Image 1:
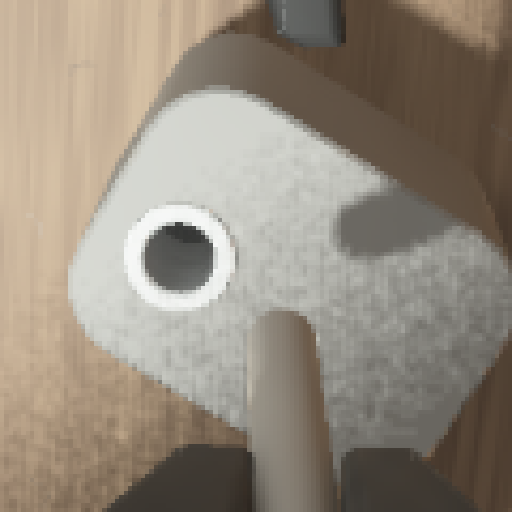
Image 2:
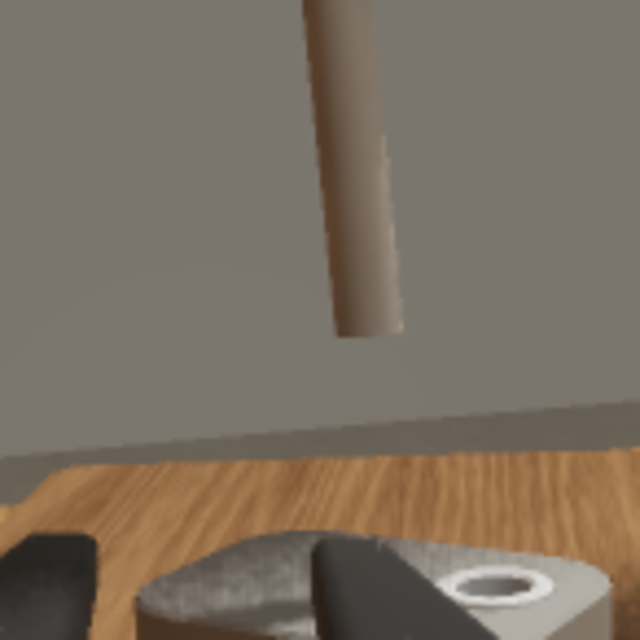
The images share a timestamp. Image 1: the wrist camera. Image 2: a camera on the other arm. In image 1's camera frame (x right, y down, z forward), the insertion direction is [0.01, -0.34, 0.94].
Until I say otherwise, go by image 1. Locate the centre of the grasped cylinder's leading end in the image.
[281, 342]

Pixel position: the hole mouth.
[179, 259]

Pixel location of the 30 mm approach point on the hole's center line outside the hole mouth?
[164, 319]

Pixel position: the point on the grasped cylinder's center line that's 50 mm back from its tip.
[294, 499]

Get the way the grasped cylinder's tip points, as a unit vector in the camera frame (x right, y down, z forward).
[-0.03, -0.35, 0.93]

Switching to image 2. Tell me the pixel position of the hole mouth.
[493, 584]

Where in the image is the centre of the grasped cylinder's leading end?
[369, 332]

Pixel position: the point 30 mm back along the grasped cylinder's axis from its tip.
[346, 96]

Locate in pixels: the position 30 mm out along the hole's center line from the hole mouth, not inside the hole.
[487, 357]

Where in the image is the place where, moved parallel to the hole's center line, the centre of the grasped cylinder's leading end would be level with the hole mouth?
[381, 585]

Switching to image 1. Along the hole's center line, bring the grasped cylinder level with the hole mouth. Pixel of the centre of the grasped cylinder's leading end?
[285, 271]

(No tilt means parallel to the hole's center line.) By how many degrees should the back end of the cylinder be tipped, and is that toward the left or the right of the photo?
2°, toward the left.

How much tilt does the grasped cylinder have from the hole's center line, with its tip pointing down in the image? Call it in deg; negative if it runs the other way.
-1

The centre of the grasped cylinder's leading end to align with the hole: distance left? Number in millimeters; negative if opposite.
15

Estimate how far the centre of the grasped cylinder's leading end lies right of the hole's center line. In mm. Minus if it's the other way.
15

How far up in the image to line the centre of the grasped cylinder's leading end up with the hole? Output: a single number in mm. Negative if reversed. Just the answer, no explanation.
2

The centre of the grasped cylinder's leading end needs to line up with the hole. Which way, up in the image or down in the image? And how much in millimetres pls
Up, 2 mm

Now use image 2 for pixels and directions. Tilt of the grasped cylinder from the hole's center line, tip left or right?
Right

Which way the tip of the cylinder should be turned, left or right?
It should be turned to the left.
